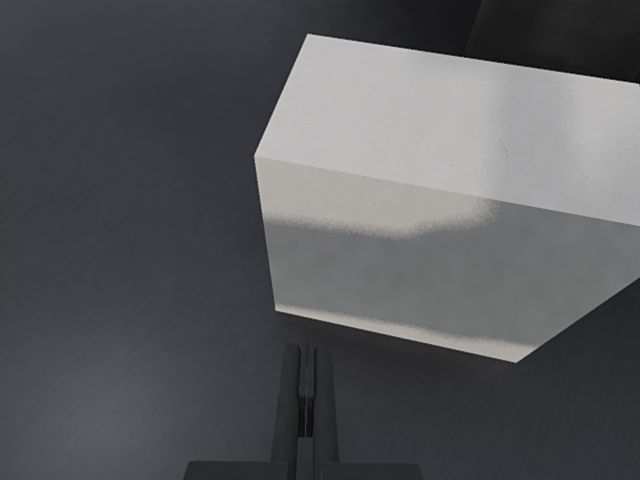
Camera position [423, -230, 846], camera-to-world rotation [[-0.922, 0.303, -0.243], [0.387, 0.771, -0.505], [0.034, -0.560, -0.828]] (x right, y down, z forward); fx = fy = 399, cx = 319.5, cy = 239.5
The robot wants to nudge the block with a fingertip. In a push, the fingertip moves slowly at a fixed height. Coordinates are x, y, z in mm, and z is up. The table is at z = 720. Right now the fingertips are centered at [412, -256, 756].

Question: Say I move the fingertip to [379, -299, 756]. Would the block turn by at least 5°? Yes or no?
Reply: Yes

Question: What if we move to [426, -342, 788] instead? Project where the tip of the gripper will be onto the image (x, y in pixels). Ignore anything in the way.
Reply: [135, 35]

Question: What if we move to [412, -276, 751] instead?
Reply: [279, 297]

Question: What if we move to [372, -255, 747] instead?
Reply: [450, 317]
